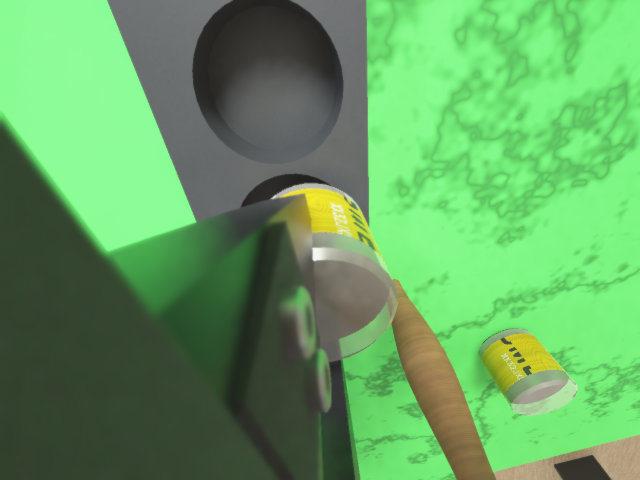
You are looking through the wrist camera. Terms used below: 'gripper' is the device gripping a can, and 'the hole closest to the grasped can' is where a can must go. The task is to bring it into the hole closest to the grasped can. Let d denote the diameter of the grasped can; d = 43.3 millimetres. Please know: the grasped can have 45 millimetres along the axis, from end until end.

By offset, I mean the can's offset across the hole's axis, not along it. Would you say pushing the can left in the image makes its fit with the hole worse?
No

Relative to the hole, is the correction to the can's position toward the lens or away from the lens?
Away from the lens
